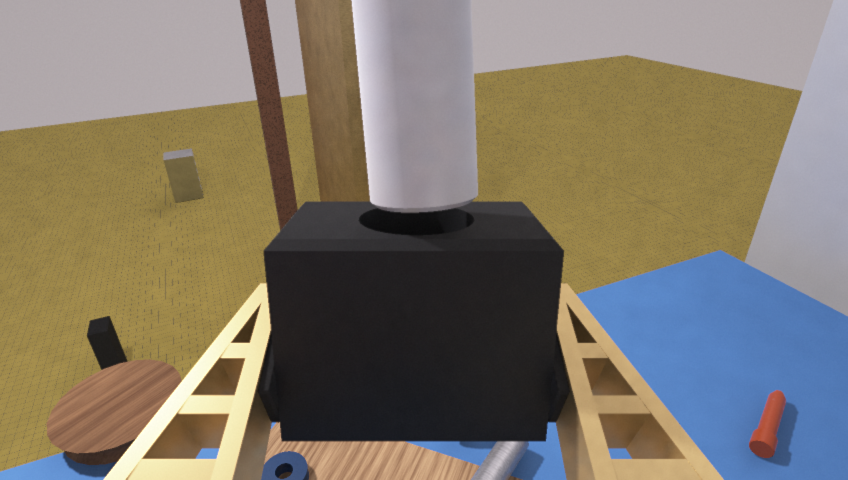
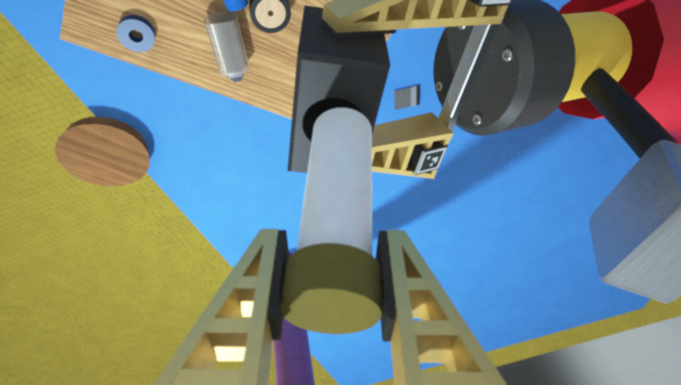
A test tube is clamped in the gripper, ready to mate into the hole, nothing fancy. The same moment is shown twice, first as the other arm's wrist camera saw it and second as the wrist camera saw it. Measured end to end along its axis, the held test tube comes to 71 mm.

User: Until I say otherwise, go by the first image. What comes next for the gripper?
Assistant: Tilt the test tube's back end 4° right and 2° to the near side, pivoting on its tip. Shift the test tube 1.5 mm left and 3.1 mm to the far side. Then push it straight in.
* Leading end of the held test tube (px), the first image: (424,201)
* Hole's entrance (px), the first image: (416,218)
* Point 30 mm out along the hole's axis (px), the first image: (416,61)
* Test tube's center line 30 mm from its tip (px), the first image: (413,36)
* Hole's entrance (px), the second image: (333,125)
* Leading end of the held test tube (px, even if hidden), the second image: (342,129)
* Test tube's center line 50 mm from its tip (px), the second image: (335,244)
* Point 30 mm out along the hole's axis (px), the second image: (333,180)
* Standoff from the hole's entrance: 4.2 mm
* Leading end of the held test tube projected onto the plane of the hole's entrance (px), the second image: (342,122)
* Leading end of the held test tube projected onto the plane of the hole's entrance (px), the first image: (424,222)
